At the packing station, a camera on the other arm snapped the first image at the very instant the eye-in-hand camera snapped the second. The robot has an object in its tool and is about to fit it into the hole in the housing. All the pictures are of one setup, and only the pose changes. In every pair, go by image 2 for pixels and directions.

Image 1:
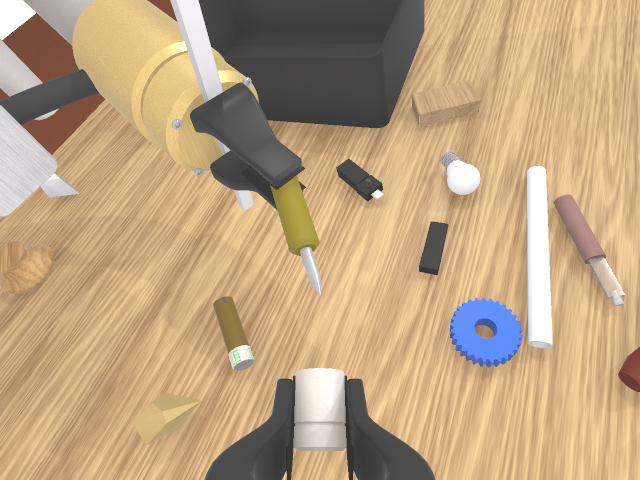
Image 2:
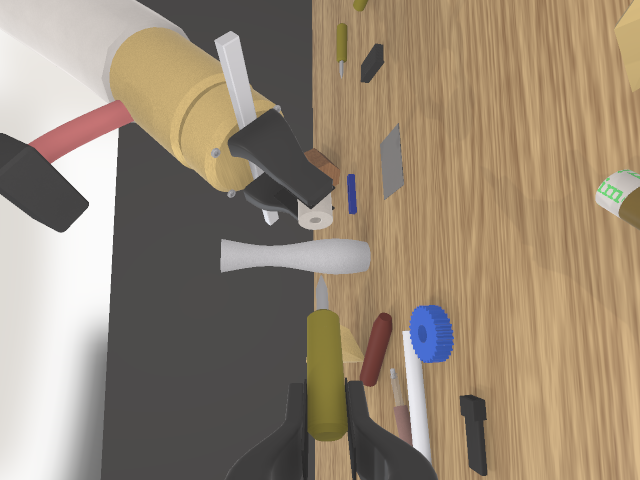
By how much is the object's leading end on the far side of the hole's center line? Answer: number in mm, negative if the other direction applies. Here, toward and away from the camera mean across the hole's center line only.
0.1
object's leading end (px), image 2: [321, 275]

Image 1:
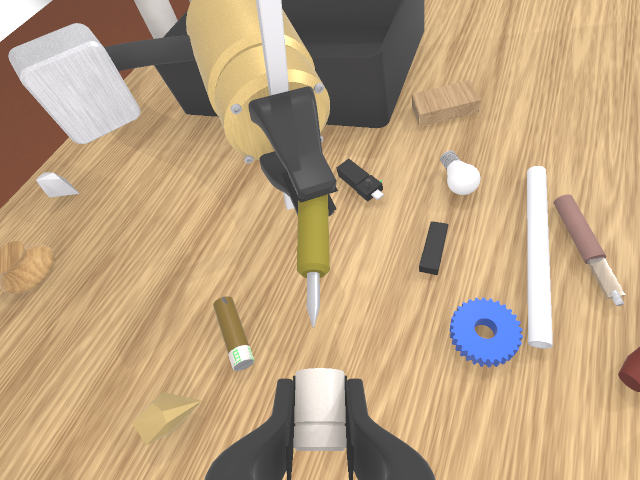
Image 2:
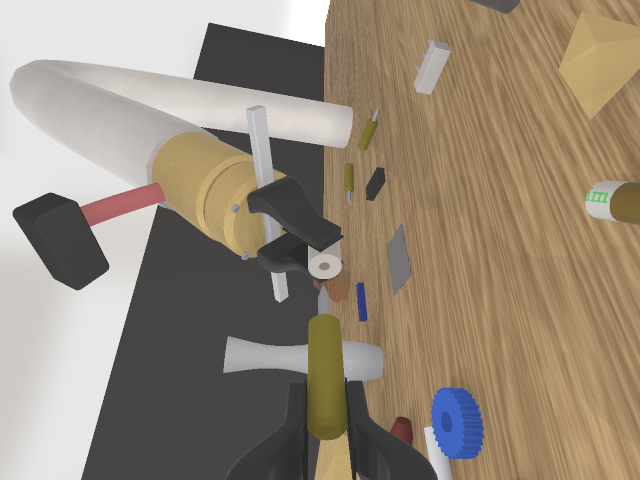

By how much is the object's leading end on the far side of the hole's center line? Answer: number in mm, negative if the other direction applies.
-2.5
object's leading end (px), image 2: [323, 285]

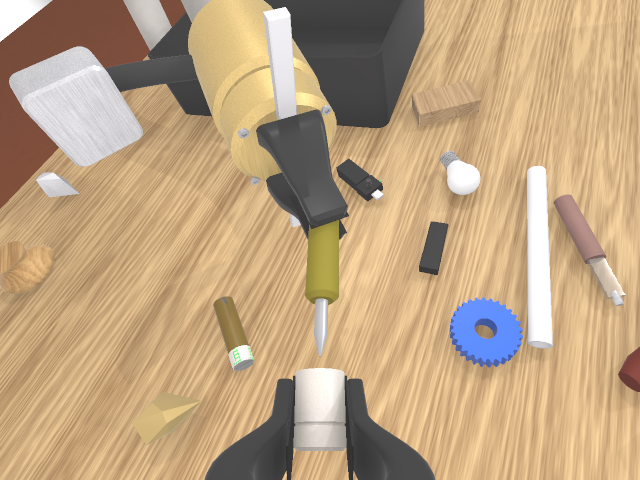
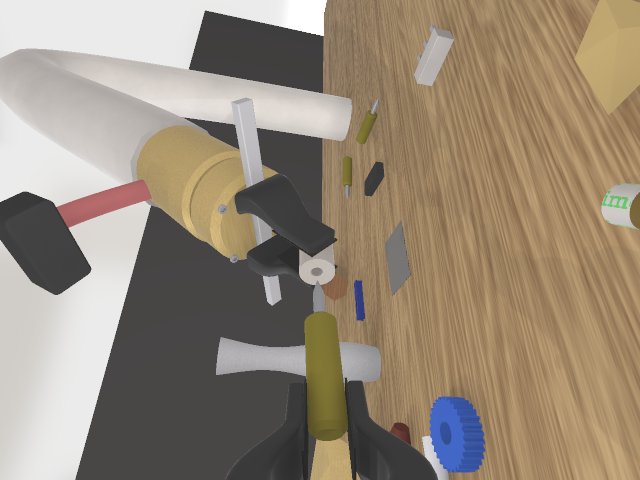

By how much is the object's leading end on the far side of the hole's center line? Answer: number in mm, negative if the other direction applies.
0.0
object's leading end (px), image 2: [317, 281]

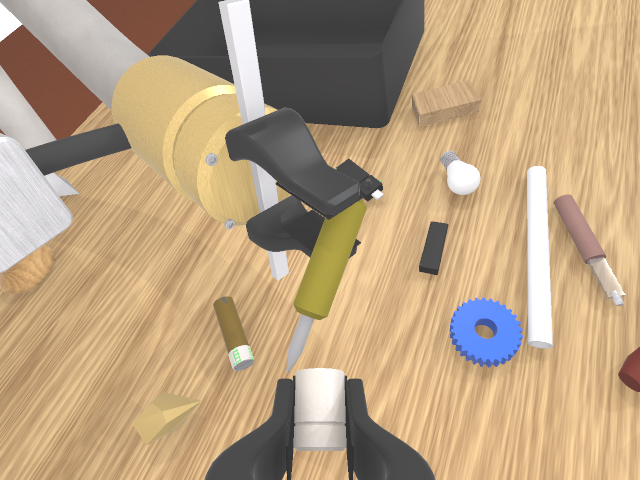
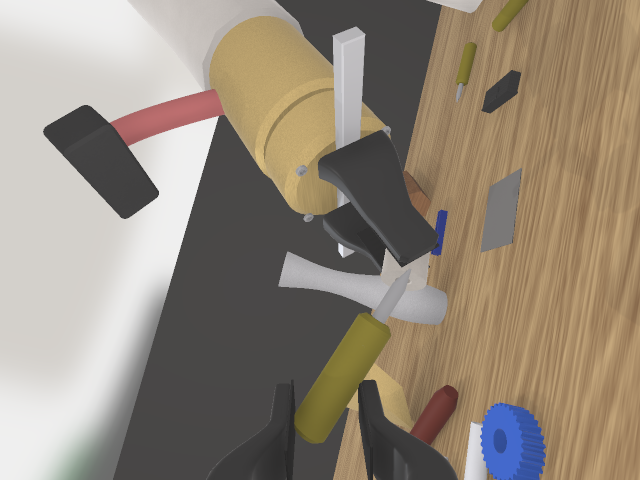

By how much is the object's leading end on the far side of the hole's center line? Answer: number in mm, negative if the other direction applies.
-11.6
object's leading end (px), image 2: [410, 268]
